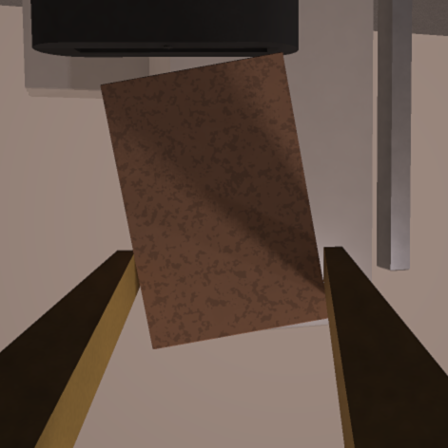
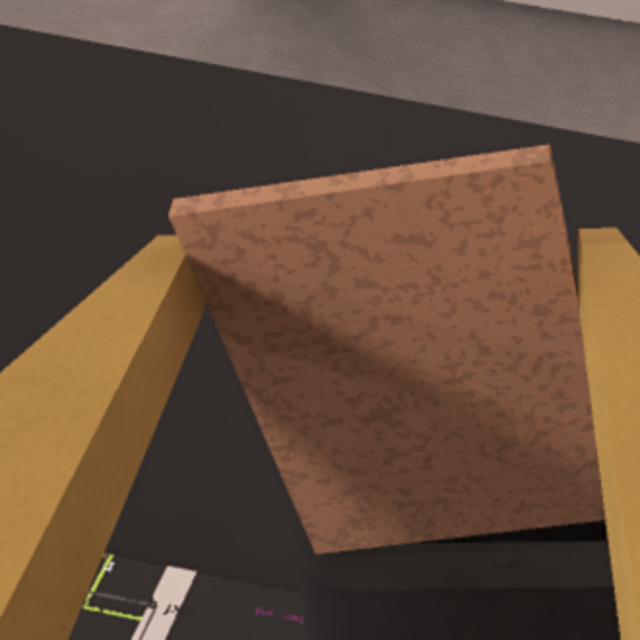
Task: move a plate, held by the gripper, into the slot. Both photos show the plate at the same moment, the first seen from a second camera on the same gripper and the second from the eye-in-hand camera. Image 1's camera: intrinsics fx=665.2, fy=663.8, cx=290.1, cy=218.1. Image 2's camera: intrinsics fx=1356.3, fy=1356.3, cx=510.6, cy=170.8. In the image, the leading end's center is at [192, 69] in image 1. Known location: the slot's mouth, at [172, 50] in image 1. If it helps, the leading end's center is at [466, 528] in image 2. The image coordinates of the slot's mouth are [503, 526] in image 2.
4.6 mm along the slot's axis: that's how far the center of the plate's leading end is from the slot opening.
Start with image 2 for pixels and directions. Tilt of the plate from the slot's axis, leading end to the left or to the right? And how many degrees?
Right, 10°

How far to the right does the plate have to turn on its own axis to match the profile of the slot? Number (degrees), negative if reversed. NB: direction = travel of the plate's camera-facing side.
0

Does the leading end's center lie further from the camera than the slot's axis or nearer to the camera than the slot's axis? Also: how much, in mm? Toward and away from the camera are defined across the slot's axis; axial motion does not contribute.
Nearer, 4 mm

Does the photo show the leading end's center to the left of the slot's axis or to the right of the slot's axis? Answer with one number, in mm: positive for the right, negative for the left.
-5

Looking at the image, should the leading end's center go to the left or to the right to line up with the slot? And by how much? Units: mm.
Right, 5 mm
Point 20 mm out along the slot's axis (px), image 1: [173, 141]
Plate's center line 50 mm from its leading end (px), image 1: [234, 294]
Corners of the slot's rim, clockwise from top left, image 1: [73, 48], [267, 48], [267, 52], [80, 52]
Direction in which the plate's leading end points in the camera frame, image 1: [-0.18, -0.98, -0.08]
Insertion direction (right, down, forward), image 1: [0.00, -1.00, -0.07]
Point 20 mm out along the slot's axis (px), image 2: [504, 427]
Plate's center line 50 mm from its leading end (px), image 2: [377, 243]
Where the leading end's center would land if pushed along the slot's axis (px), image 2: [467, 549]
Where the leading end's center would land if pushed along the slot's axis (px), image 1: [191, 47]

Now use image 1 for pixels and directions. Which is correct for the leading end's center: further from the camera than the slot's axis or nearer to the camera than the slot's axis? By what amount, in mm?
Nearer, 4 mm

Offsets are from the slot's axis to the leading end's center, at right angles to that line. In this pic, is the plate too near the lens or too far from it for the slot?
Too near

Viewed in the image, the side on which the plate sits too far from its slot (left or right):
Right

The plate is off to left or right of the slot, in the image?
Right
